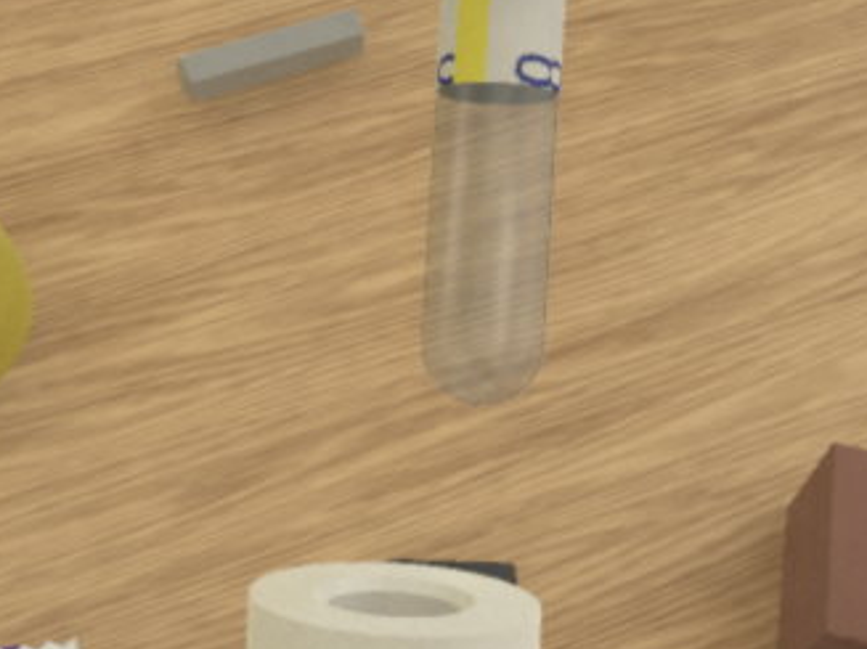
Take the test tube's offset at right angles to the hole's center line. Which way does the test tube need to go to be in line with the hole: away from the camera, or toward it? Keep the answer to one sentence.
It needs to go toward the camera.
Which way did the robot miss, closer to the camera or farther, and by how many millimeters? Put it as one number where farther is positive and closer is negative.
+5 mm
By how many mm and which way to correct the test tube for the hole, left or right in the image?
8 mm left
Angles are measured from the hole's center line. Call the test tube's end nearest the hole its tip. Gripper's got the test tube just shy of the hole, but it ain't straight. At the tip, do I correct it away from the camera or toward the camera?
Away
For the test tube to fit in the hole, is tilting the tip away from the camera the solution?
Yes
